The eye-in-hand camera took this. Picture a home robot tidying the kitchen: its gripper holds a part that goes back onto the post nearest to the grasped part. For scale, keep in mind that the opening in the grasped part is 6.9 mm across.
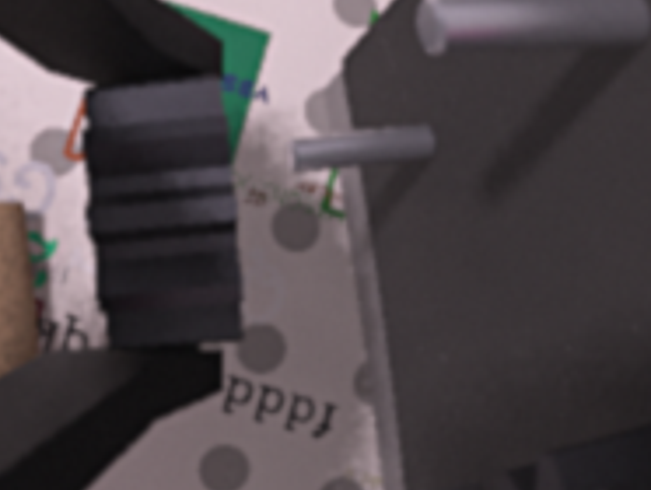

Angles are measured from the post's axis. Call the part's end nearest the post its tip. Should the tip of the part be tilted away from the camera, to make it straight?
Yes
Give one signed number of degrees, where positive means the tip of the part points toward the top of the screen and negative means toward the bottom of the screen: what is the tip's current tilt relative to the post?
-2.1
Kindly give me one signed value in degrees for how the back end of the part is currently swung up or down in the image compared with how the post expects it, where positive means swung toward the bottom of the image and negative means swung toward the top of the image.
-2.1°
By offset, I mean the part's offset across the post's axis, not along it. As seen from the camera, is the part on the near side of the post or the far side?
near
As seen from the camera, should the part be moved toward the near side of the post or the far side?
far
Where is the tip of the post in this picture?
[290, 156]
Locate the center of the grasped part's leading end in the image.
[229, 208]
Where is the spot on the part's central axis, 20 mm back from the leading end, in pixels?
[108, 219]
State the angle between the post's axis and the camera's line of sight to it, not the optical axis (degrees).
76.2°
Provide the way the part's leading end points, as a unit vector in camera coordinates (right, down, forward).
[1.00, -0.09, -0.02]
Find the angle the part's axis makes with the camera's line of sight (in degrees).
87.0°
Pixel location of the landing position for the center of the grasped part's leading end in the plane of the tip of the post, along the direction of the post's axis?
[312, 197]
